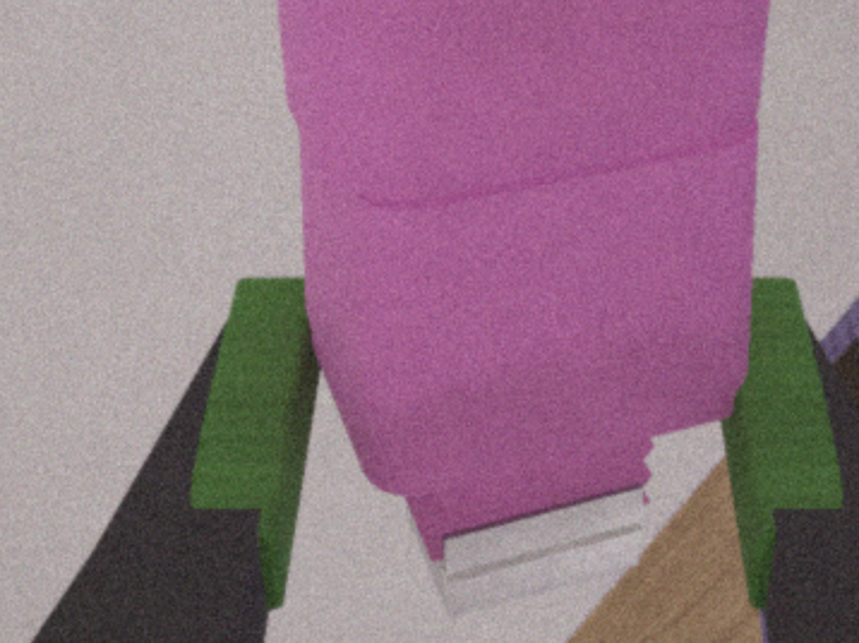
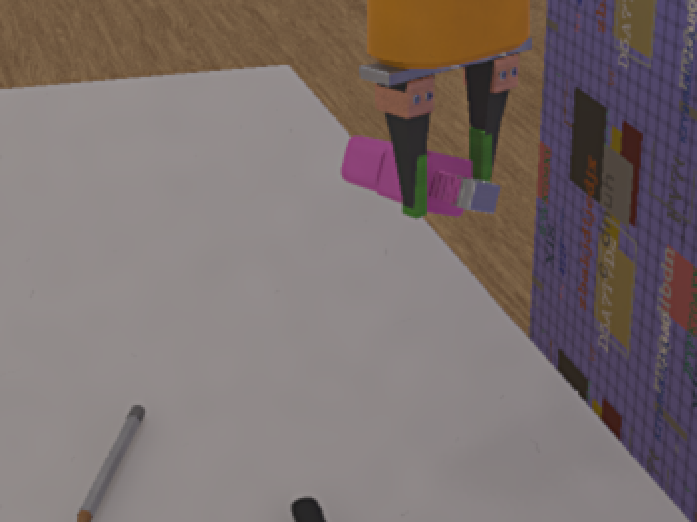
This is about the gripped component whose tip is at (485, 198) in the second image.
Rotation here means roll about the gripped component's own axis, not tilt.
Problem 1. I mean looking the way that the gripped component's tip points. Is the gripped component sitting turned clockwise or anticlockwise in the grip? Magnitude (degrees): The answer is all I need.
Anticlockwise, 20 deg
